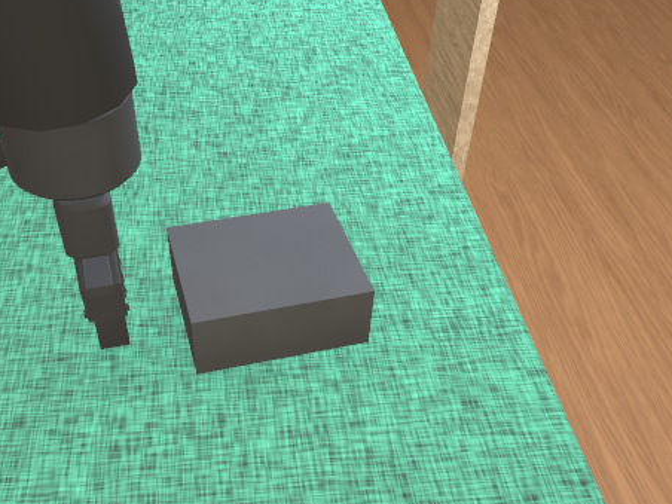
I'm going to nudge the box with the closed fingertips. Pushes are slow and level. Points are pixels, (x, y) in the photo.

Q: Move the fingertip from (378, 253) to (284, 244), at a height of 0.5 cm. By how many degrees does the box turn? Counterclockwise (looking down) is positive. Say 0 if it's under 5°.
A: 25
